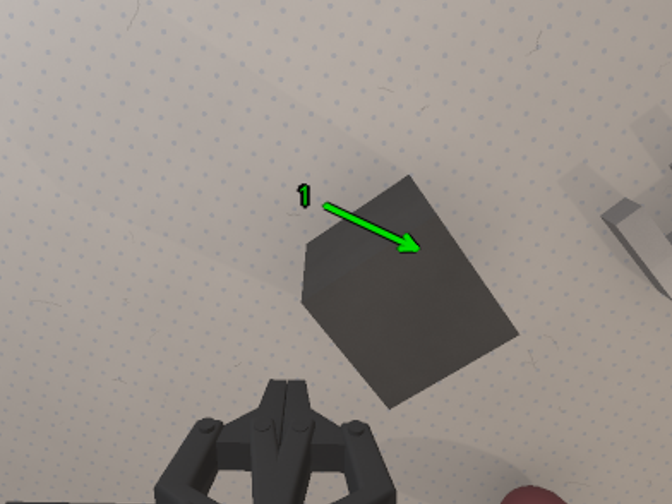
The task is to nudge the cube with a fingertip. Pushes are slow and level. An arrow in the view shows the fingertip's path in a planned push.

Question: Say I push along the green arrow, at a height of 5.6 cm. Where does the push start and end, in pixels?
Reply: From (326, 205) to (415, 248)

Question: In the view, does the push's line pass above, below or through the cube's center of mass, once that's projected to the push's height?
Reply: Above it

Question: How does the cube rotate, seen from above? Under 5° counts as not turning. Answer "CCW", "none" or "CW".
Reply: CW
